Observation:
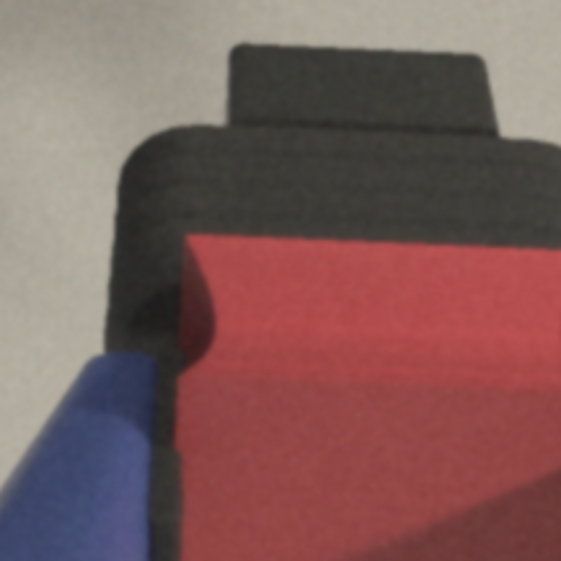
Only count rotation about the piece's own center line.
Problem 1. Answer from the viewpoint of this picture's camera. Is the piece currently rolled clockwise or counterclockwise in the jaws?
Clockwise
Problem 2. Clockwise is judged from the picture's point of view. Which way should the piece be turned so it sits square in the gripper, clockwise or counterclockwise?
Counterclockwise
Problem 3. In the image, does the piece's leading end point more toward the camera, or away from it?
Away
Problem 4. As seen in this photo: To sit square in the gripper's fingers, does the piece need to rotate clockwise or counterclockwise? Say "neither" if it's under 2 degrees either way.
Counterclockwise
